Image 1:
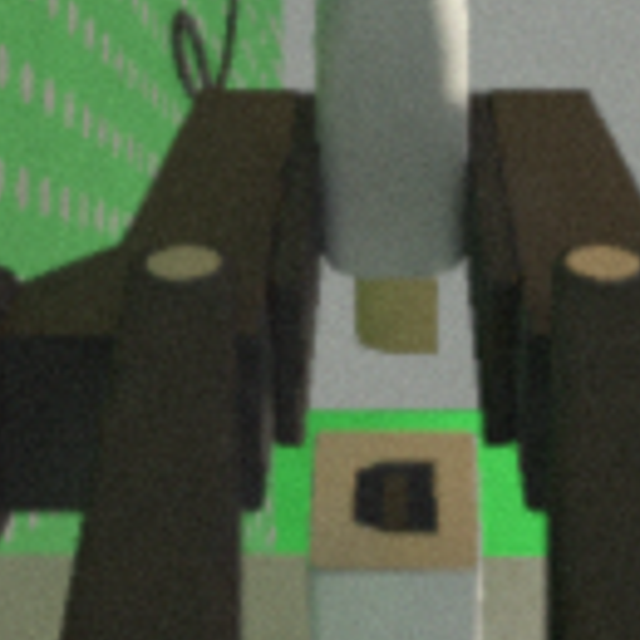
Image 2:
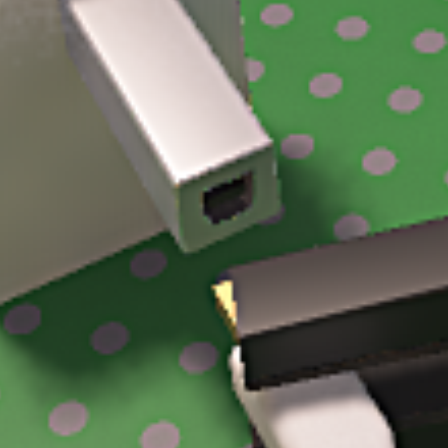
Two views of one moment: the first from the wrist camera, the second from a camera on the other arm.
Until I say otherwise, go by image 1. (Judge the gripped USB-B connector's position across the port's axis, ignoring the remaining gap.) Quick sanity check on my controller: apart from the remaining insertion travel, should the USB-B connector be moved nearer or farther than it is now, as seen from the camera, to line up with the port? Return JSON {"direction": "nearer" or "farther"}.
{"direction": "nearer"}

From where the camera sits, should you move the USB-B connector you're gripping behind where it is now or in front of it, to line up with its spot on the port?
In front

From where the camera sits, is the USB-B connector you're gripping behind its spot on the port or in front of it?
Behind
